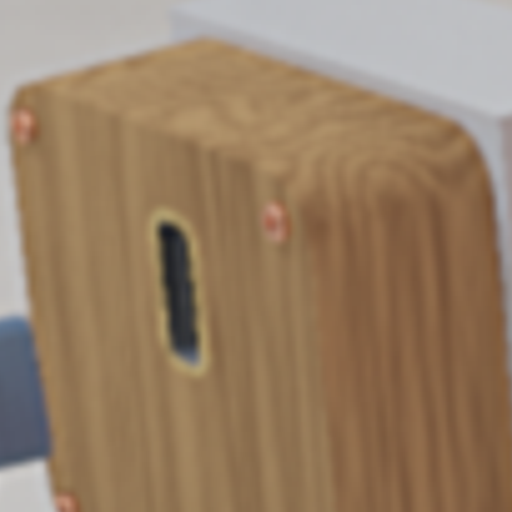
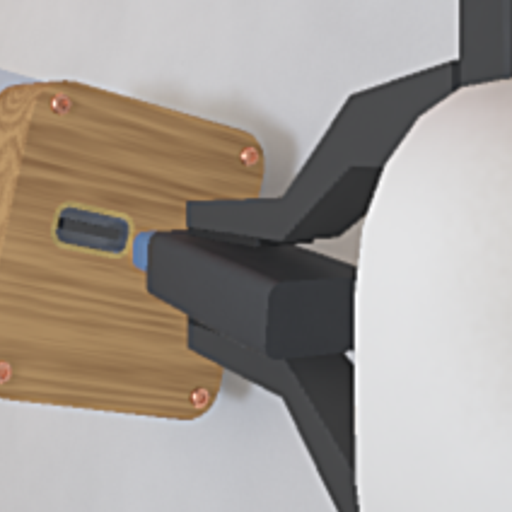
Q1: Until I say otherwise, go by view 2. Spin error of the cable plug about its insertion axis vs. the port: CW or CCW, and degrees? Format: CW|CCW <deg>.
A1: CCW 13

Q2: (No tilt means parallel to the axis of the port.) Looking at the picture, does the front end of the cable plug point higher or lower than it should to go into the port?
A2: higher

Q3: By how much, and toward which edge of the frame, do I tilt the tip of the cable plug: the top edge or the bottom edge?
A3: 5° toward the bottom edge

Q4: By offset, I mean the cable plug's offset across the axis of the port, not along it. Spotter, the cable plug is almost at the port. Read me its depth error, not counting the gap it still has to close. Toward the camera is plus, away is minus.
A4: -5.8 mm

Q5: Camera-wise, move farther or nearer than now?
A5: Nearer

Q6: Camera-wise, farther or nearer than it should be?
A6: Farther
